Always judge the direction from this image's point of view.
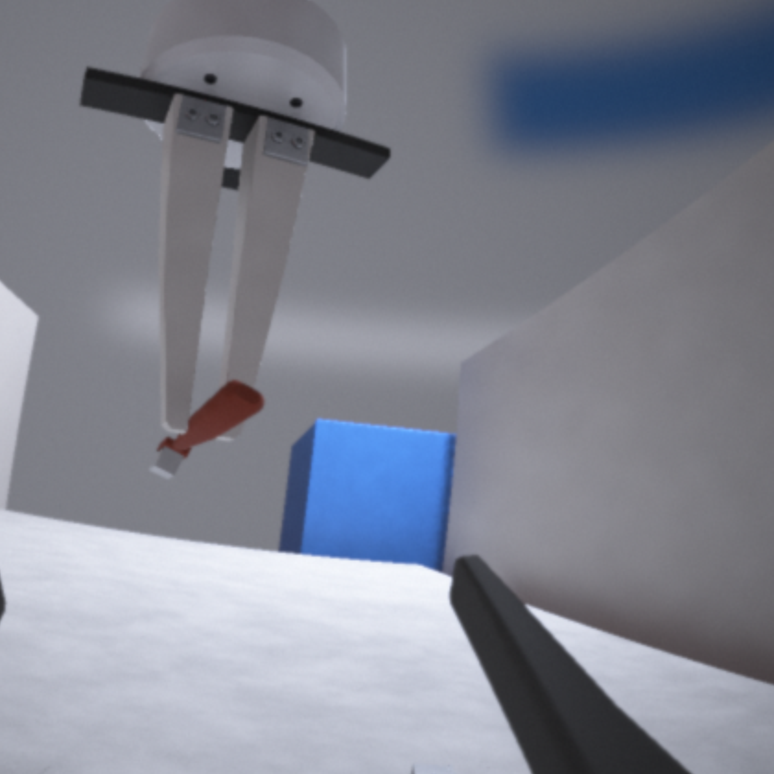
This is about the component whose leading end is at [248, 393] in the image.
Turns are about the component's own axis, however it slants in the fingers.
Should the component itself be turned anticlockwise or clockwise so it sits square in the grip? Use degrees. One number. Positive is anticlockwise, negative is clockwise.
19
